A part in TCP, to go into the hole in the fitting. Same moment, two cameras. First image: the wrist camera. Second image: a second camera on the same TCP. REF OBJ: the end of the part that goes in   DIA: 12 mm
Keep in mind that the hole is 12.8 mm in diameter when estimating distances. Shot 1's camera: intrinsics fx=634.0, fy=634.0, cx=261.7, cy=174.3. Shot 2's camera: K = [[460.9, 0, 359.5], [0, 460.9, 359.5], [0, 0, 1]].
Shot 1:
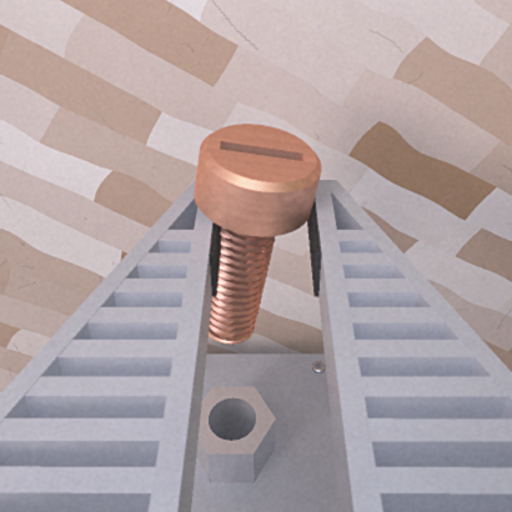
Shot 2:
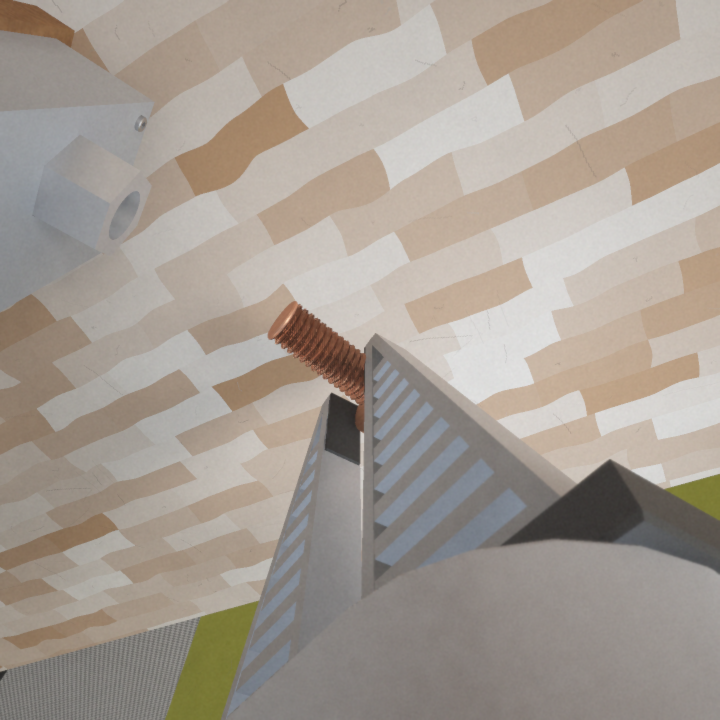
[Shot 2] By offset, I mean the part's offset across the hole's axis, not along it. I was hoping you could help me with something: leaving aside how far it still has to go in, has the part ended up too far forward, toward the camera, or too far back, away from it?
forward
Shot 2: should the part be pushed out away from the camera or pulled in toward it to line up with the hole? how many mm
pushed out away from the camera, 4.5 mm
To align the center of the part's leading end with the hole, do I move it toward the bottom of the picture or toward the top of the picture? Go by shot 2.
Up
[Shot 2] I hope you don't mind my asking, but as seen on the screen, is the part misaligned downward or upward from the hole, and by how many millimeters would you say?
Downward, 3.0 mm
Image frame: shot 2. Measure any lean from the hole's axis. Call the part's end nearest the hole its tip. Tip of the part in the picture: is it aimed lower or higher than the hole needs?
higher
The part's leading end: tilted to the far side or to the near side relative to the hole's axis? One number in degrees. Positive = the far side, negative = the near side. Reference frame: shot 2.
-6.6
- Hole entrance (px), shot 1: (232,418)
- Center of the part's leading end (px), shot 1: (228,325)
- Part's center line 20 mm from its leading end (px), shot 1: (241,256)
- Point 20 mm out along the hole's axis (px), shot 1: (229,370)
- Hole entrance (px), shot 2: (124,215)
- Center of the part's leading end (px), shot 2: (280,318)
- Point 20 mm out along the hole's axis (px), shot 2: (204,261)
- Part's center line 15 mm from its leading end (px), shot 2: (327,353)
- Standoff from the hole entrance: 4.25 cm
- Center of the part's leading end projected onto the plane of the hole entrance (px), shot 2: (112,223)
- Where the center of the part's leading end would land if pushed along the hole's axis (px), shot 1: (233,437)
